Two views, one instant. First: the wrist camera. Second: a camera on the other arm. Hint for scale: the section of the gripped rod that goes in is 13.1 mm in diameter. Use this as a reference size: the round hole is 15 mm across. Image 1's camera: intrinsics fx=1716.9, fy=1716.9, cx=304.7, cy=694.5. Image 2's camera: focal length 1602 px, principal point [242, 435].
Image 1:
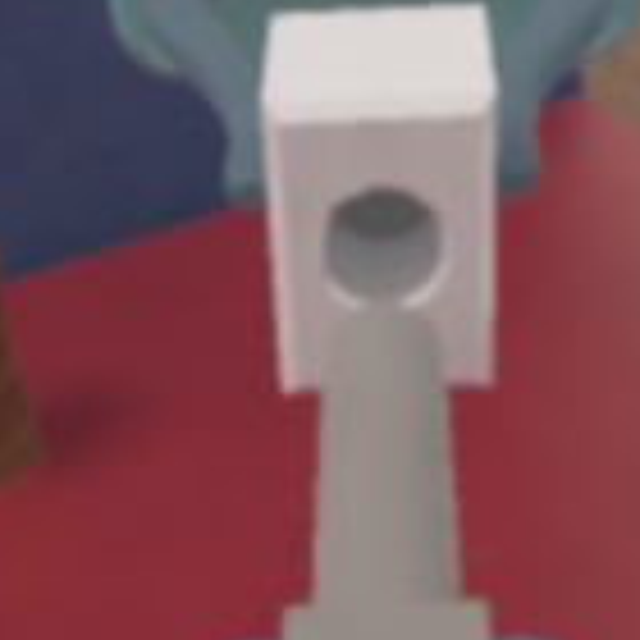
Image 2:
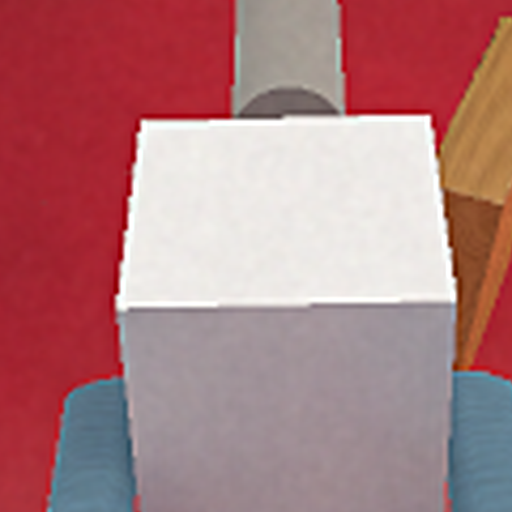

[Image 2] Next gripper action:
It's lined up and straight, so guide it straight in.
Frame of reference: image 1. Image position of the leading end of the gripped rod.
[383, 356]
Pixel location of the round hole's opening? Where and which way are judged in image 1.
[382, 251]
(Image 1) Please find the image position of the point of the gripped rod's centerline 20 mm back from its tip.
[384, 454]
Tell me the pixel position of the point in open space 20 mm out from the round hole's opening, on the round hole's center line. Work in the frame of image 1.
[383, 330]
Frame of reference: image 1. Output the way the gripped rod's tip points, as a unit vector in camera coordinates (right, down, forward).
[0.03, -0.64, 0.77]
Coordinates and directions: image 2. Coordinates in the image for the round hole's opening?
[289, 268]
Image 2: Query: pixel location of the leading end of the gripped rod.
[288, 139]
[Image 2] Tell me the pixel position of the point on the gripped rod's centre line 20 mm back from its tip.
[287, 56]
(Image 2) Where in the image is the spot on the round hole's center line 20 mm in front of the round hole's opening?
[289, 166]
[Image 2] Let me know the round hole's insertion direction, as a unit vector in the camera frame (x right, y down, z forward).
[-0.02, 0.65, -0.76]
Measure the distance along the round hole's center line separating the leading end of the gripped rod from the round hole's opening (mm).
25.9
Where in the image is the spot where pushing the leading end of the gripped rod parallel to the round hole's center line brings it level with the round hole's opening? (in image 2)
[289, 268]
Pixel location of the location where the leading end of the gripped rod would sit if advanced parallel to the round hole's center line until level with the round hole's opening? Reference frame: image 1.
[382, 251]
